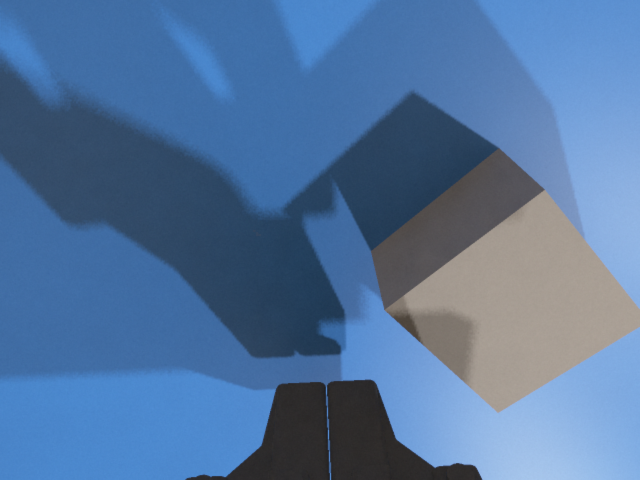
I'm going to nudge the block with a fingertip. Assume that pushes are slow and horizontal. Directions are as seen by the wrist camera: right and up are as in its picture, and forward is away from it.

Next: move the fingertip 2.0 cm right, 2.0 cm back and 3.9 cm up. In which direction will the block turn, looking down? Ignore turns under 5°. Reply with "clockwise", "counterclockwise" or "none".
clockwise

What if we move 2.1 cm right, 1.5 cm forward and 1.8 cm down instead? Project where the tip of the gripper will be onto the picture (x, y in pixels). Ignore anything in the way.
[408, 458]

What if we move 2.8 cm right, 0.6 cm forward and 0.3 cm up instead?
[444, 382]
